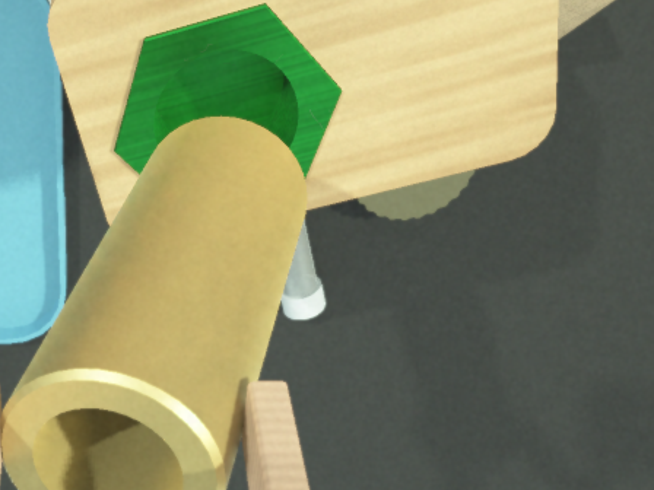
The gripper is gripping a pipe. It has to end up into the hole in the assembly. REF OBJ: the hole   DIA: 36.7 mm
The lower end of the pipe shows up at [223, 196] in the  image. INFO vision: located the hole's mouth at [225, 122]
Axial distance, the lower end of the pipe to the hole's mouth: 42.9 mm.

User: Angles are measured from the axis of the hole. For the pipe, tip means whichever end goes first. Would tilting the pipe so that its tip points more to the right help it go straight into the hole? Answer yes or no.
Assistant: no

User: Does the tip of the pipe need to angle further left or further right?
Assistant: Further left
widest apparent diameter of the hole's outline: 147 px
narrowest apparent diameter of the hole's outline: 134 px
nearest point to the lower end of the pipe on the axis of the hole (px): [242, 204]
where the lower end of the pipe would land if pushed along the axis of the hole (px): [209, 115]

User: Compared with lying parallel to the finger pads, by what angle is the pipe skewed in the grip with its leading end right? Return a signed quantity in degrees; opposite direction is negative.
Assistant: 16
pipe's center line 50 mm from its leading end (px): [170, 321]

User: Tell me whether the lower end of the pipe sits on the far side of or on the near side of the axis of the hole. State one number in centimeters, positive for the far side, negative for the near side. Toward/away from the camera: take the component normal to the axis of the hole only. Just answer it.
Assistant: -0.3

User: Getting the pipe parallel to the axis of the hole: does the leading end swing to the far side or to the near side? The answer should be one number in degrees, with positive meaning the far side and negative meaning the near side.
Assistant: -4

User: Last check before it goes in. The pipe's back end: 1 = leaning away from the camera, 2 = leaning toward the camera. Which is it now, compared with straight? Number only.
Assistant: 2
